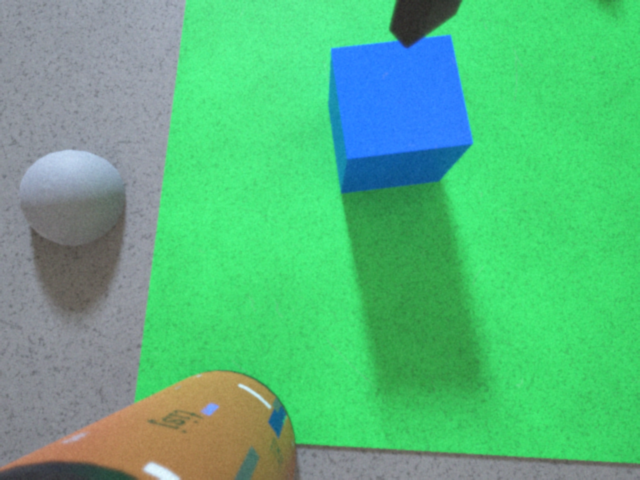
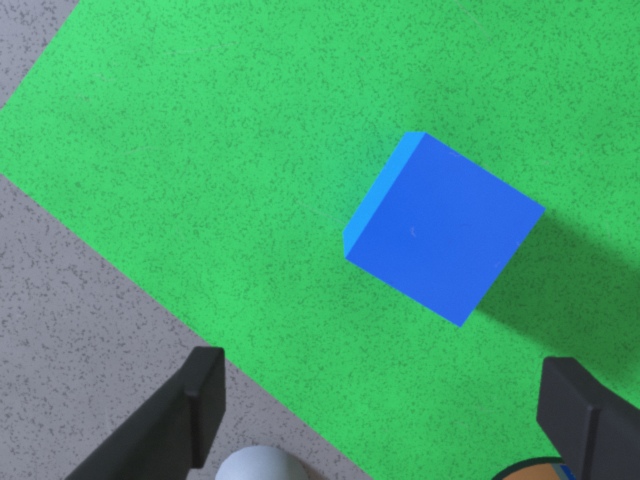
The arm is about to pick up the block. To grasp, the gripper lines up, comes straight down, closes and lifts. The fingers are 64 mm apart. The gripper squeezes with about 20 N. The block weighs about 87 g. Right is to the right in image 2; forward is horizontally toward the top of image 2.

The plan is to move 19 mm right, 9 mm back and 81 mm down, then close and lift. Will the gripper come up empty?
Yes

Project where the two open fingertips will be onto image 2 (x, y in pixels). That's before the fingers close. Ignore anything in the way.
[326, 295] and [502, 300]

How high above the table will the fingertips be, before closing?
29 mm

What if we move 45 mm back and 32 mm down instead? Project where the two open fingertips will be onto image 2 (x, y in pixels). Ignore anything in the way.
[255, 468] and [479, 476]

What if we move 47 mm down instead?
[261, 303] and [477, 309]

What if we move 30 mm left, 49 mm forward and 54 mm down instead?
[155, 136] and [374, 140]

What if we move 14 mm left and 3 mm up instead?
[155, 384] and [473, 395]

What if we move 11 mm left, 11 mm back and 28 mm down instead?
[209, 365] and [450, 373]

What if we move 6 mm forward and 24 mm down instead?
[245, 311] and [503, 319]

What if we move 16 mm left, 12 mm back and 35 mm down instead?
[196, 357] and [426, 364]

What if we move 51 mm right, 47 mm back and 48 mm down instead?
[422, 445] and [627, 452]
